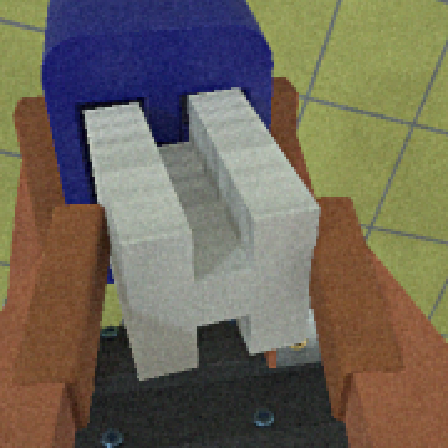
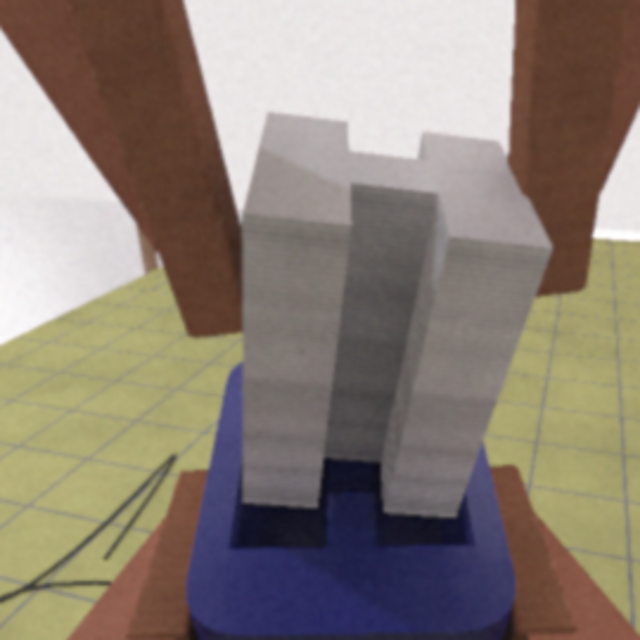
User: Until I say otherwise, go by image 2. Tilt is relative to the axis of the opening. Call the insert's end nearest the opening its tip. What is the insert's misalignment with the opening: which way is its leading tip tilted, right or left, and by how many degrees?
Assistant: Left, 7 degrees
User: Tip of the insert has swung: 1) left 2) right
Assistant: 1
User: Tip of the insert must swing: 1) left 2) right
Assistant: 2
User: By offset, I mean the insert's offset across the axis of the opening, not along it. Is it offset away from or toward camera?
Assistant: Away
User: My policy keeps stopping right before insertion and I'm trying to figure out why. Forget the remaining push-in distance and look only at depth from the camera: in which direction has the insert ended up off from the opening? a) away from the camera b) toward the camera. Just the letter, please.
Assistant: a
